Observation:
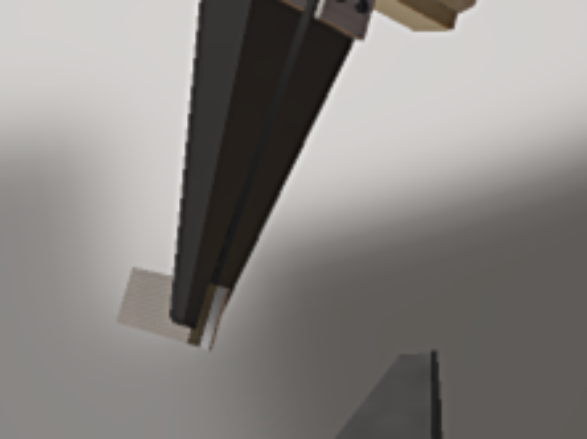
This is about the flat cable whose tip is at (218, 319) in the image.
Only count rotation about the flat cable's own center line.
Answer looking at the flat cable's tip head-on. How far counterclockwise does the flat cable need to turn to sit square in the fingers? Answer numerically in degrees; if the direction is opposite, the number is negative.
+1

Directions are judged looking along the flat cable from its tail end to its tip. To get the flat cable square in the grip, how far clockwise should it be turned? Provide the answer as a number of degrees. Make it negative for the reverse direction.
+1
